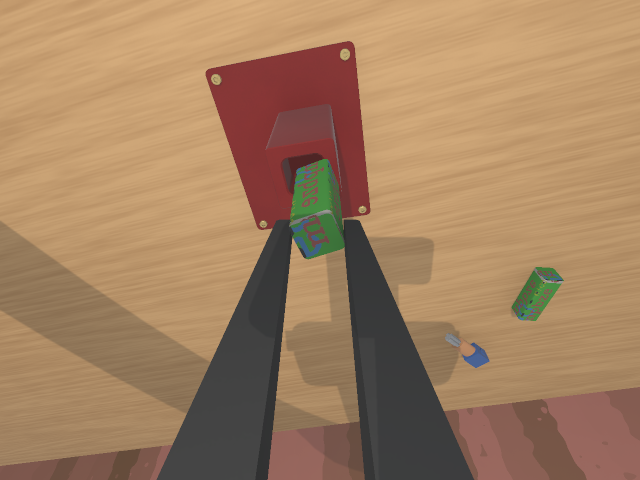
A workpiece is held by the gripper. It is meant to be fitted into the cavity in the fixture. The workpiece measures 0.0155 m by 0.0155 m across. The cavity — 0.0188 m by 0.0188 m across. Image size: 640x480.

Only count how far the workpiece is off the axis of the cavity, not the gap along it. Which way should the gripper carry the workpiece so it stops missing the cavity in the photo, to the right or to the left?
It should carry it to the left.

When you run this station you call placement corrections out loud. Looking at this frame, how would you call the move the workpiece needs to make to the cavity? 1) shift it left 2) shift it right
1

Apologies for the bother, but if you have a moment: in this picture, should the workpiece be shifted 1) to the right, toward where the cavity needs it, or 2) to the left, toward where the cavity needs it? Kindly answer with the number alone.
2

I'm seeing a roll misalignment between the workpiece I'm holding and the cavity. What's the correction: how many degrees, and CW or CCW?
12° CW

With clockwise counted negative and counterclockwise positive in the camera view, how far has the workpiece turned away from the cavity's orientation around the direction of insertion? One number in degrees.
+12°

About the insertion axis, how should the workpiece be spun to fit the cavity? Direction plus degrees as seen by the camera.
CW 12°

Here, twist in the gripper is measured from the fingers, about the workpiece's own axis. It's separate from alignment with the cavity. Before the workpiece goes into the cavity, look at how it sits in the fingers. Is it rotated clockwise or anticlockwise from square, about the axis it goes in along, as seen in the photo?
It's rotated anticlockwise from square.

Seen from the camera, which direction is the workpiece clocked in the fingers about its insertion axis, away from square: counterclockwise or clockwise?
counterclockwise

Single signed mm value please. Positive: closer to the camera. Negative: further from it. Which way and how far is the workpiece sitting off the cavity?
1.0

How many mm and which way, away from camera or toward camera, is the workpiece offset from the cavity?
1.0 mm toward the camera.

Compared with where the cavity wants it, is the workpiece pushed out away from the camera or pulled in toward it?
Pulled in
